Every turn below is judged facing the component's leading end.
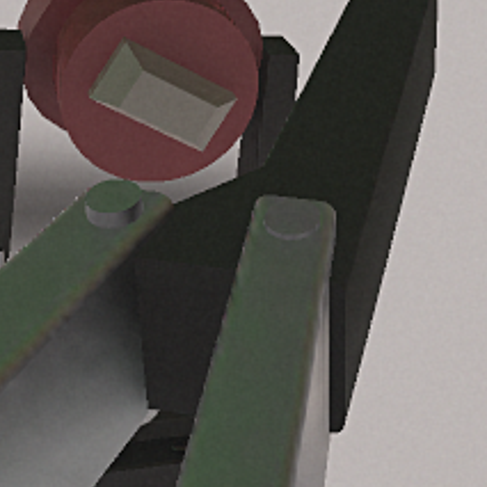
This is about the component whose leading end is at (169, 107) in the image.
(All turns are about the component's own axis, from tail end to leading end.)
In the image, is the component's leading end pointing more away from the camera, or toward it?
toward

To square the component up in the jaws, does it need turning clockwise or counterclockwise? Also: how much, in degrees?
26 degrees counterclockwise
